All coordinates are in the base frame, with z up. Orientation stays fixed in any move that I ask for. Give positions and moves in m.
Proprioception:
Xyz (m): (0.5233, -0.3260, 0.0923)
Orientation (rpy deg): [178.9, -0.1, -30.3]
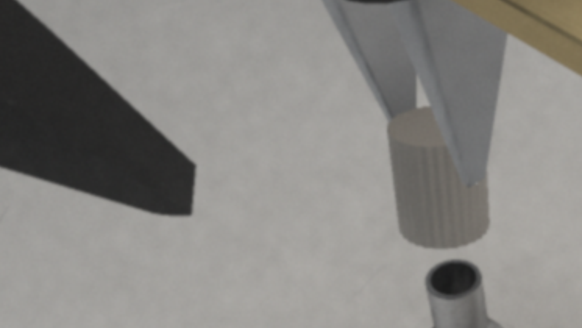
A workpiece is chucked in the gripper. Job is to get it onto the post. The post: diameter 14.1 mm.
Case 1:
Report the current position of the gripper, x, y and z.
(0.5233, -0.3260, 0.0923)

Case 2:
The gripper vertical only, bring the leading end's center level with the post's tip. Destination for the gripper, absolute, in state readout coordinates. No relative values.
(0.5233, -0.3260, 0.0747)

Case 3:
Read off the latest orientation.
[178.9, -0.1, -30.3]
